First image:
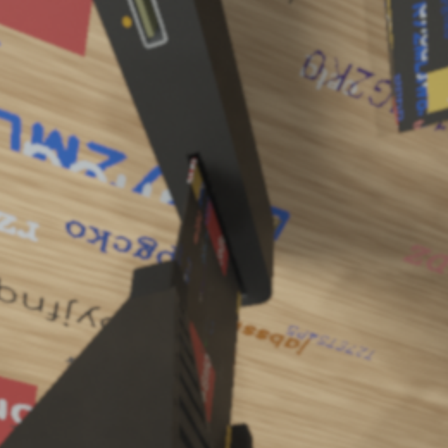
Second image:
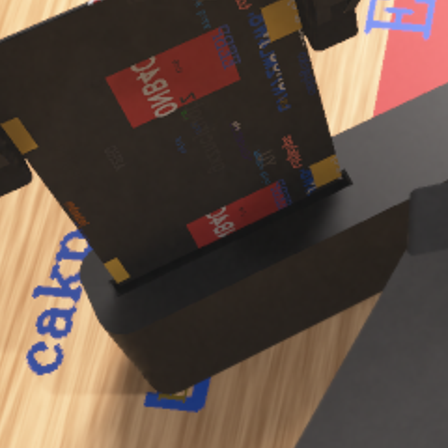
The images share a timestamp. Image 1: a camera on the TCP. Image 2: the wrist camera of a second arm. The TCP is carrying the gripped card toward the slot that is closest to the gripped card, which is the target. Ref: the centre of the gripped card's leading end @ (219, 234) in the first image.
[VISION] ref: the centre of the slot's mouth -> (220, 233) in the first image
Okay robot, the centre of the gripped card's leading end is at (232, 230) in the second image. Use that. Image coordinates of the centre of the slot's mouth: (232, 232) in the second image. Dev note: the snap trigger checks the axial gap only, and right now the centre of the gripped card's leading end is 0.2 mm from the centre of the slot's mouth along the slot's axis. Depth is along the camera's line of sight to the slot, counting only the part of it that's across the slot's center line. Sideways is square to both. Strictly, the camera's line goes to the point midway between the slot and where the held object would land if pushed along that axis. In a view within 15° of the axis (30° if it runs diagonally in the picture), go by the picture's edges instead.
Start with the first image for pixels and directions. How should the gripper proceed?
It's lined up and straight, so guide it straight in.
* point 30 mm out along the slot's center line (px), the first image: (212, 298)
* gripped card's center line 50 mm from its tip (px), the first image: (205, 350)
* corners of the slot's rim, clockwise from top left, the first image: (188, 156), (199, 153), (245, 295), (237, 296)
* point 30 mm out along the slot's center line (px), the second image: (201, 165)
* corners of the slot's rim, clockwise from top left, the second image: (111, 282), (343, 172), (349, 183), (116, 294)
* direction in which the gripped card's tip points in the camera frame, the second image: [0.02, 0.42, 0.91]
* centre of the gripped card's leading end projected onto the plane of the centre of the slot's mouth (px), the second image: (232, 231)
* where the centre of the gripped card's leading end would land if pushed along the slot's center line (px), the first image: (219, 233)
